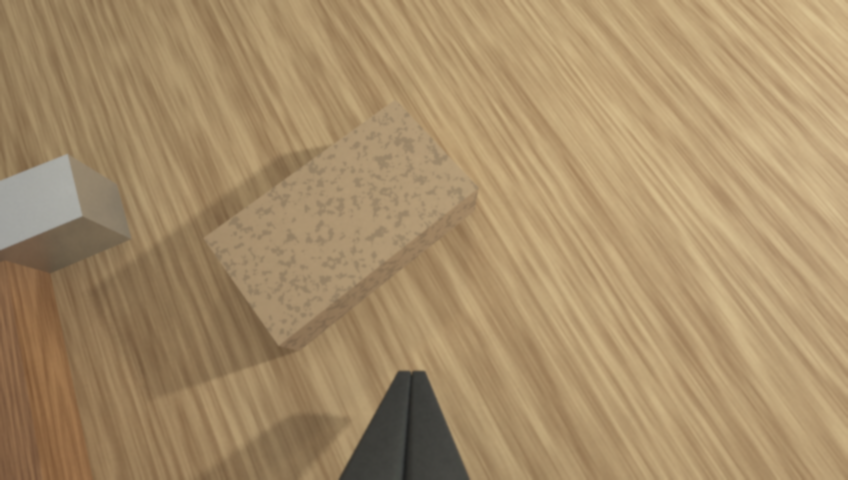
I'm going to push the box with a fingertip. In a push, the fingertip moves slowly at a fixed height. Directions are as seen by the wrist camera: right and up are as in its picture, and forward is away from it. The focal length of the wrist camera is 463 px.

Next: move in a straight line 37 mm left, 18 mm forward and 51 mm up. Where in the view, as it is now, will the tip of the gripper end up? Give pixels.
(310, 220)

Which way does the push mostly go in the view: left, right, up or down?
up

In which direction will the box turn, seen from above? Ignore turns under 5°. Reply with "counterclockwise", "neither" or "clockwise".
clockwise

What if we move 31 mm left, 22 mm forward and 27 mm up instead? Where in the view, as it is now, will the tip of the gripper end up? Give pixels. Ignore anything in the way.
(327, 287)

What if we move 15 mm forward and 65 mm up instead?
(413, 181)

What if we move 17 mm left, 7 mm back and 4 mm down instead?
(354, 400)
